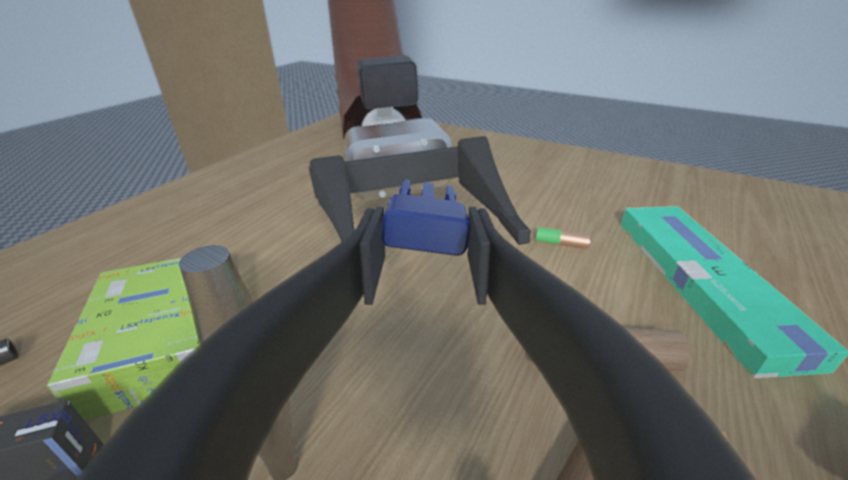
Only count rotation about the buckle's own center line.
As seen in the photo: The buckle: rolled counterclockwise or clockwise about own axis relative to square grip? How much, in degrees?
8 degrees clockwise
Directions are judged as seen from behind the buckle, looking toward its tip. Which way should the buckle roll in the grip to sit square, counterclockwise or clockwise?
counterclockwise
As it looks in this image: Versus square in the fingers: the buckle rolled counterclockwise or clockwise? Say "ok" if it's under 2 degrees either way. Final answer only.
clockwise
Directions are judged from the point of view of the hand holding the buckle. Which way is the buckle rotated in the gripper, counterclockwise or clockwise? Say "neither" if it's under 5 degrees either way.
clockwise
